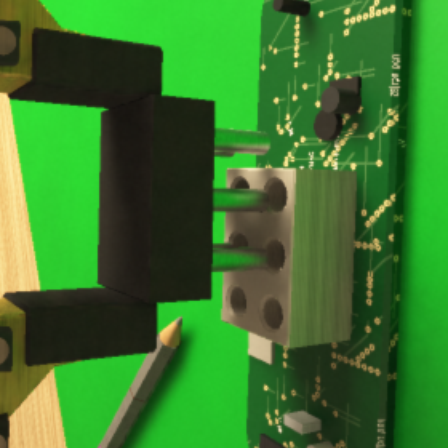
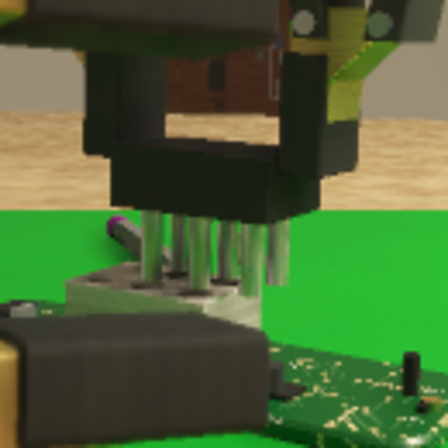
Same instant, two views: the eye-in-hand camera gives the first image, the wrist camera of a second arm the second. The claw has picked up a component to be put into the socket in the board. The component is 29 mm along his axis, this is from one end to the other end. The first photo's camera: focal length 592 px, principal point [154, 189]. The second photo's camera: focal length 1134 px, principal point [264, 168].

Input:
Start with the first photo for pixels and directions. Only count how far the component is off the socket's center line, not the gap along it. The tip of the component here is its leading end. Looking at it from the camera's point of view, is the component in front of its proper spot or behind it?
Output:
behind

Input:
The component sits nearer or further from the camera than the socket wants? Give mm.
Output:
Further, 2 mm.

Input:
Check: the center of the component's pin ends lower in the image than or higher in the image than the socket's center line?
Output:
Higher

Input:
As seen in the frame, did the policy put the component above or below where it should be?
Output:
Above

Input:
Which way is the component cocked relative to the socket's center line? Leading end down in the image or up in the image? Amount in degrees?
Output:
Down, 1°

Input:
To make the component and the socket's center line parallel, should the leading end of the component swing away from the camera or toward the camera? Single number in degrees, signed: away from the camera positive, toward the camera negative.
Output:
+1

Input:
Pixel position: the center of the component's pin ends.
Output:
[245, 200]

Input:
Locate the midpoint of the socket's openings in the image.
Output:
[254, 251]

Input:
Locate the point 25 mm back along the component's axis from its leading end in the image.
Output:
[141, 198]

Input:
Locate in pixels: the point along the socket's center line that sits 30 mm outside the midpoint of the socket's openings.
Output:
[126, 256]

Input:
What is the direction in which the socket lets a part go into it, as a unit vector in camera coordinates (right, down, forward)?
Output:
[0.88, 0.02, 0.47]

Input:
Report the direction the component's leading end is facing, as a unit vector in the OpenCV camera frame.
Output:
[0.89, 0.03, 0.45]

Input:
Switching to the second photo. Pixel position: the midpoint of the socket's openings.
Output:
[163, 280]

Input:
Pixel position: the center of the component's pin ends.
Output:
[213, 281]

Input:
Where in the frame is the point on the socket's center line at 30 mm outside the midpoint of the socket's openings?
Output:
[164, 142]

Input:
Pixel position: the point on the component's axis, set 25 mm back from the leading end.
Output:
[217, 165]

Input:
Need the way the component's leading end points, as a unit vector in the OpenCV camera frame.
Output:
[-0.04, 0.99, 0.12]

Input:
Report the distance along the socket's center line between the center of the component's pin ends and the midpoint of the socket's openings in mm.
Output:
0 mm

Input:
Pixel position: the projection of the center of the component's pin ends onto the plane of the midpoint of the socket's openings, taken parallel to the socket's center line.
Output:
[213, 283]

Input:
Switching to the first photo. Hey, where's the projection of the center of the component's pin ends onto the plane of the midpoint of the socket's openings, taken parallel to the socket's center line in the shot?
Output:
[246, 200]
